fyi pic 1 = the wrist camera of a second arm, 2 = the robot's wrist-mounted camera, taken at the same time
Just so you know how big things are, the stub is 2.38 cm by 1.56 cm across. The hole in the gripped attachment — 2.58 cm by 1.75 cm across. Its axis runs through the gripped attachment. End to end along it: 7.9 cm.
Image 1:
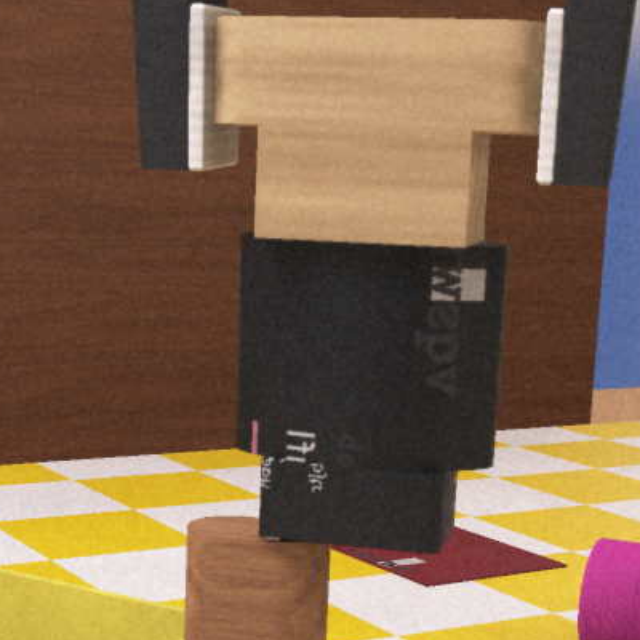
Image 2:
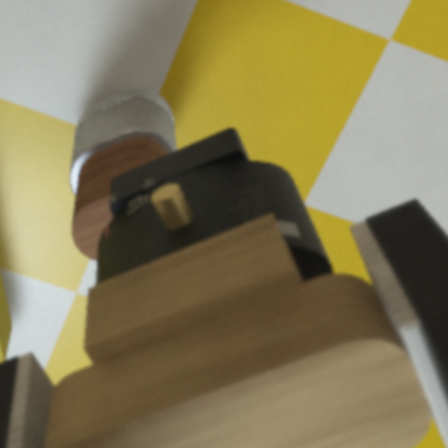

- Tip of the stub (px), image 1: (259, 528)
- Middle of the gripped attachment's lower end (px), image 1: (358, 532)
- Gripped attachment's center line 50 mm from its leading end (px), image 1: (373, 219)
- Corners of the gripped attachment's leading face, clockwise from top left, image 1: (256, 538), (285, 511), (455, 526), (438, 555)
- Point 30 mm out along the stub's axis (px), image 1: (265, 346)
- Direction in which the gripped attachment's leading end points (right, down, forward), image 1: [-0.04, 0.98, 0.20]
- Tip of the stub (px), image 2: (123, 224)
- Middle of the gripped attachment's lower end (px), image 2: (189, 192)
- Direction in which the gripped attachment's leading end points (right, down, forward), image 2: [0.02, -0.44, 0.90]
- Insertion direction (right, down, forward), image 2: [0.02, -0.44, 0.90]
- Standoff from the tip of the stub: 0.6 mm
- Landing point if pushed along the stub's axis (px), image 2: (189, 191)
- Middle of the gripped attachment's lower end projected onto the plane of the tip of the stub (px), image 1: (358, 535)
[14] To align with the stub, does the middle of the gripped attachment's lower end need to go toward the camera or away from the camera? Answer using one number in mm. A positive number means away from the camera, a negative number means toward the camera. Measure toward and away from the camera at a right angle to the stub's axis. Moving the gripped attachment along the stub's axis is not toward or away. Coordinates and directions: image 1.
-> 2.0
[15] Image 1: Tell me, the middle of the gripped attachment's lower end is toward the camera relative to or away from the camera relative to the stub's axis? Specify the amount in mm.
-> Toward, 2.0 mm
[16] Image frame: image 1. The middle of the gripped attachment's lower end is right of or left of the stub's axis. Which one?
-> Right
